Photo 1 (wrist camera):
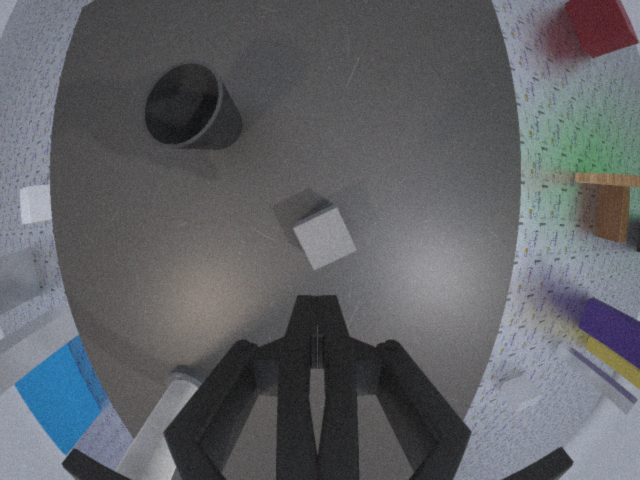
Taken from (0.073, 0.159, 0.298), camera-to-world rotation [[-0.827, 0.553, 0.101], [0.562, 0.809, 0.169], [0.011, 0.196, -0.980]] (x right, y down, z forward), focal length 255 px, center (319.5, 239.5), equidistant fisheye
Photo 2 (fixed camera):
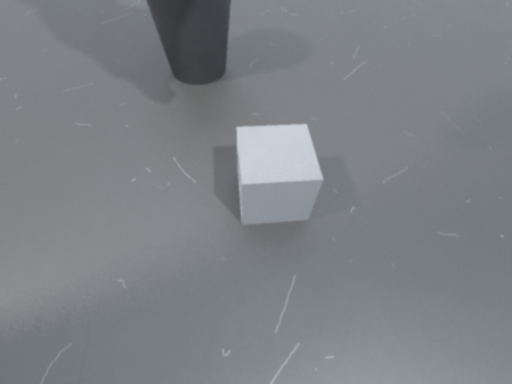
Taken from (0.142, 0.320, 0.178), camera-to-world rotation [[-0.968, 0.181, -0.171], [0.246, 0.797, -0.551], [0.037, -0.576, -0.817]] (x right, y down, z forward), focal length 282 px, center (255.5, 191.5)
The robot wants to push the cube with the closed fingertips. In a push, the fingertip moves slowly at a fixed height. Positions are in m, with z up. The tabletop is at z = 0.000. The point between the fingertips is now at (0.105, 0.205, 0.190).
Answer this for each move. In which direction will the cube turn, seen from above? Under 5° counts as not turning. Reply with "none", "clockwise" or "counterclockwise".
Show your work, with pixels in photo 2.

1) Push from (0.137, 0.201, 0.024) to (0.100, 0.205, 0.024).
Center of mass: (273, 175)
Path: (212, 181) to (265, 176)
The line of the push goes through the center of mass.
That leaves almost no lever to turn it.
Answer: none
